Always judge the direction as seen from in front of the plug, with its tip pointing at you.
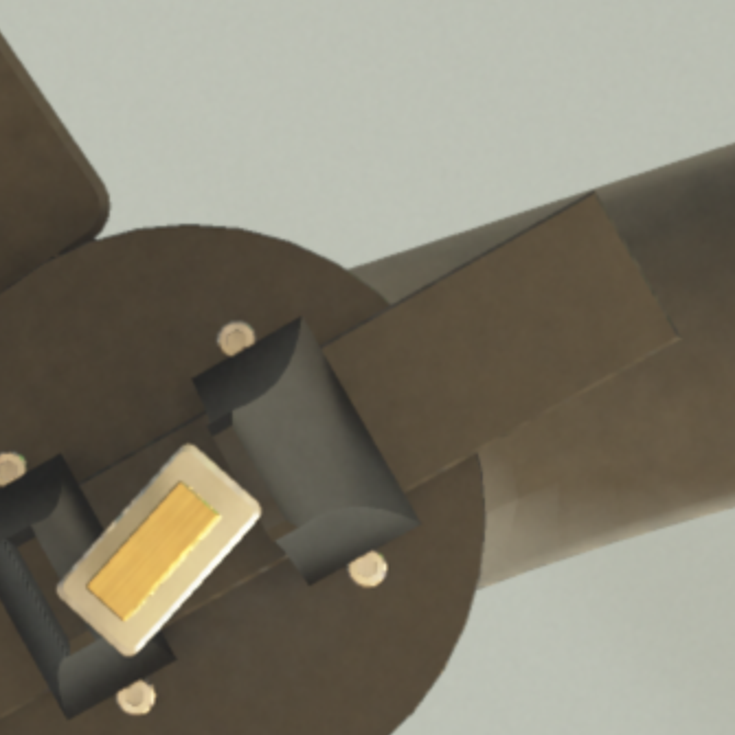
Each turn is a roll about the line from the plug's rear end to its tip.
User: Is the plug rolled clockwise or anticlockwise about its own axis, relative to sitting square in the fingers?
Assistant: Anticlockwise
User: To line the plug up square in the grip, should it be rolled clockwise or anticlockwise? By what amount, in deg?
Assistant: 19° clockwise
